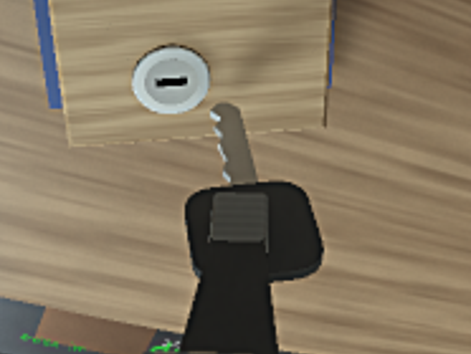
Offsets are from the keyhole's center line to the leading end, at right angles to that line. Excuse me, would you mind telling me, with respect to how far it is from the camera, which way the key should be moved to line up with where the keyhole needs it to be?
Nearer the camera
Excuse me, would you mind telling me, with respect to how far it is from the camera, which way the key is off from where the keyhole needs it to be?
Too far from the camera
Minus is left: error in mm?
12.2 mm
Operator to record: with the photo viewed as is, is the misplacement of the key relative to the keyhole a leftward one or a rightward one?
Rightward
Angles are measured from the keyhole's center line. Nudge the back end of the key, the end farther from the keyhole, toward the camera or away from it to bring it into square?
Toward the camera
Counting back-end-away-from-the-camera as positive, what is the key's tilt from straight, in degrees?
3.1 degrees
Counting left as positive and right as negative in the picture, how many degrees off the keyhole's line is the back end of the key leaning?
-1.7°
